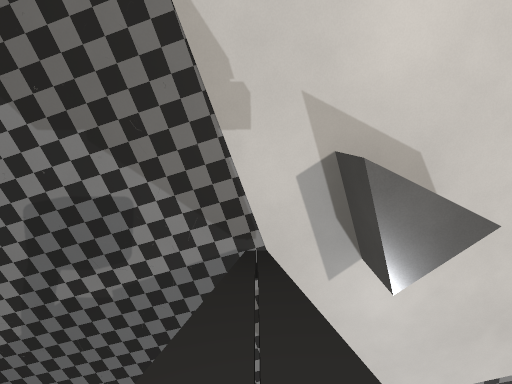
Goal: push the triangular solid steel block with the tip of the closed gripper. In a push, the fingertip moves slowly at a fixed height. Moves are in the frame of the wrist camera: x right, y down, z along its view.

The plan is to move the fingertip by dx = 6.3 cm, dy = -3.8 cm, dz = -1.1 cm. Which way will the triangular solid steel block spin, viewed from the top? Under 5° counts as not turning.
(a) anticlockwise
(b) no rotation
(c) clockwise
c
